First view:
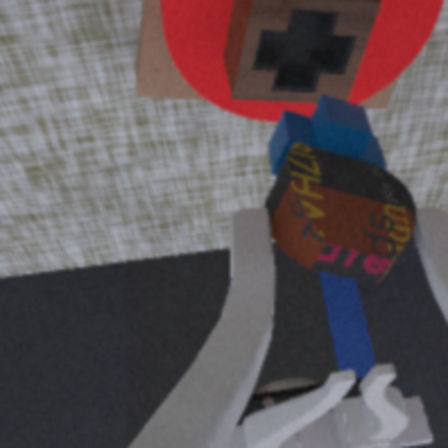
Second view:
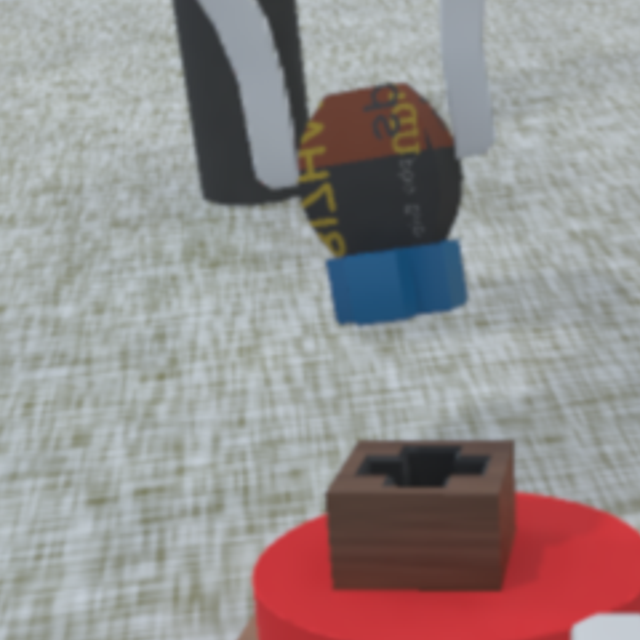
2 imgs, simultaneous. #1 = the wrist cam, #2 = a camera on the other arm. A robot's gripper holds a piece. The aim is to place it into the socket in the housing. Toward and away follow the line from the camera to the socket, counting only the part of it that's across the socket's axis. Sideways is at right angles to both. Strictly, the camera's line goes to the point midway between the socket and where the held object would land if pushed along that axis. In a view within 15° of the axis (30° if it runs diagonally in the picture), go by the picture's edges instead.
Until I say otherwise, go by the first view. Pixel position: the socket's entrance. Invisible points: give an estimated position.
x=304, y=52
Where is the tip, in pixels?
x=321, y=138
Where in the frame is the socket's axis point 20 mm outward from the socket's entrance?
x=323, y=103
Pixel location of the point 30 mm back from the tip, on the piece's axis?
x=343, y=232
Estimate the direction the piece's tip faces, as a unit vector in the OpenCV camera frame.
[-0.02, -0.58, 0.81]
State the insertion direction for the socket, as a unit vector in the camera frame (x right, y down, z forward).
[-0.13, -0.67, 0.73]
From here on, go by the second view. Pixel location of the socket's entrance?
x=423, y=465
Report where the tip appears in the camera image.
x=403, y=314
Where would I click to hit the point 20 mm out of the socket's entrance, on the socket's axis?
x=418, y=359
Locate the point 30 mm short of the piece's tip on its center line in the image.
x=374, y=139
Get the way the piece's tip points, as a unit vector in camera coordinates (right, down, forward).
[0.15, 0.96, 0.24]
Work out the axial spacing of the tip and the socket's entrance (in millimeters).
28.8 mm
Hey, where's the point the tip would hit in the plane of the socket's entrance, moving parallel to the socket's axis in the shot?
x=411, y=470
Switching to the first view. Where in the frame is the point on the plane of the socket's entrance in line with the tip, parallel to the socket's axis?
x=294, y=62
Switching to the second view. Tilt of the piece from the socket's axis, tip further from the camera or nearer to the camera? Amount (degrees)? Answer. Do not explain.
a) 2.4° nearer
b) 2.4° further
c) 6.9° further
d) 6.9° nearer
d
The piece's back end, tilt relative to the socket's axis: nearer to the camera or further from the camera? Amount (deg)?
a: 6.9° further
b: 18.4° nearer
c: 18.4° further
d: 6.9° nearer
a
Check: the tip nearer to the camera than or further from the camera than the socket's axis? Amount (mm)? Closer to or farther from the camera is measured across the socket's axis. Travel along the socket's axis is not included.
nearer, 2.5 mm
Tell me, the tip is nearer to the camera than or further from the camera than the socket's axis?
nearer
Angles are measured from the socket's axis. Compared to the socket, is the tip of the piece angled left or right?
Right.
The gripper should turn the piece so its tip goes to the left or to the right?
So the tip goes to the left.
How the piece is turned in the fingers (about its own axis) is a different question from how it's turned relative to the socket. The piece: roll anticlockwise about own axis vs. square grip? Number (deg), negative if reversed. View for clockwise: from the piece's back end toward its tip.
-18.4
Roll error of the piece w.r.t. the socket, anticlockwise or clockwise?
clockwise
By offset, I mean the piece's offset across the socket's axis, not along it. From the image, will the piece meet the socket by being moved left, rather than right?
No
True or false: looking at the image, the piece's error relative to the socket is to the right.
False
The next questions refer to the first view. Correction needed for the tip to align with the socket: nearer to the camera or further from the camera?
nearer
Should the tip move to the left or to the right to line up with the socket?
right
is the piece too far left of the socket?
yes
